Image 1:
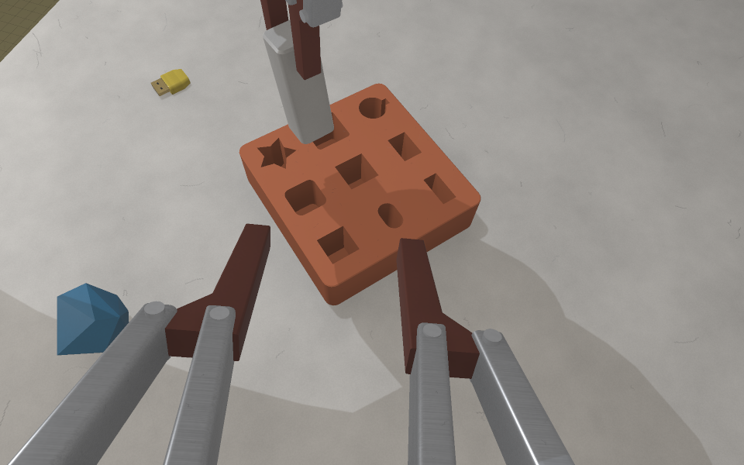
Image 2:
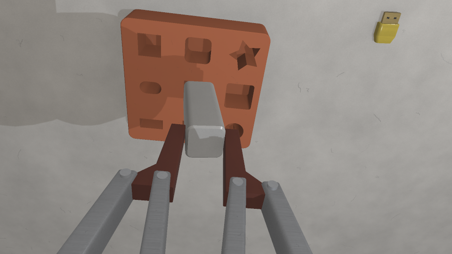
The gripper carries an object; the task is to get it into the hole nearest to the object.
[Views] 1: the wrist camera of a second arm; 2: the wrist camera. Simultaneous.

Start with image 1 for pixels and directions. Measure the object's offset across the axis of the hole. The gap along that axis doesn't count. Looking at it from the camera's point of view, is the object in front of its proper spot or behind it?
behind

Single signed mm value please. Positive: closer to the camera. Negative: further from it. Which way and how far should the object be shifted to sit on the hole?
9.4

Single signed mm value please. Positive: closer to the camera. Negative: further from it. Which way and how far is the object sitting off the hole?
-9.4

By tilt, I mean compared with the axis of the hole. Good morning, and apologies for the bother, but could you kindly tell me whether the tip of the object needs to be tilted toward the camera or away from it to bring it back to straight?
Away

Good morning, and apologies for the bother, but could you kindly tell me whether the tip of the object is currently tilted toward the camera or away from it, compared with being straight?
Toward

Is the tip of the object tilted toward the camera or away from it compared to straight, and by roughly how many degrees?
Toward the camera, 6°

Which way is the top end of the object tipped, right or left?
It's tipped left.

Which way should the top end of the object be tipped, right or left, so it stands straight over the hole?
It should be tipped right.

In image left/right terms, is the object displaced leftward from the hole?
No

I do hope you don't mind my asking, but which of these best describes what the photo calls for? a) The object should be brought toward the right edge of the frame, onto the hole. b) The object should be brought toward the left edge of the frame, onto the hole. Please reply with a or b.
b
